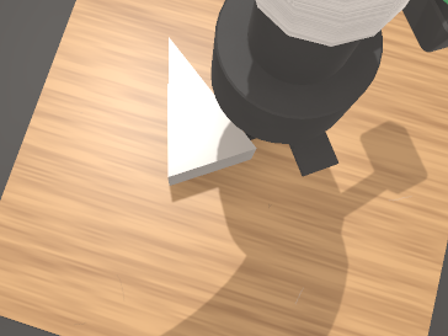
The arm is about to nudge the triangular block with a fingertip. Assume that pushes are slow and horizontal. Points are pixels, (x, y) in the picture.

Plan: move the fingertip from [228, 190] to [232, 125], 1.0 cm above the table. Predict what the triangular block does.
It slides, and turns counterclockwise by about 30° (seen from above).

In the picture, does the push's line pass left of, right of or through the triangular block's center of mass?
Right of it
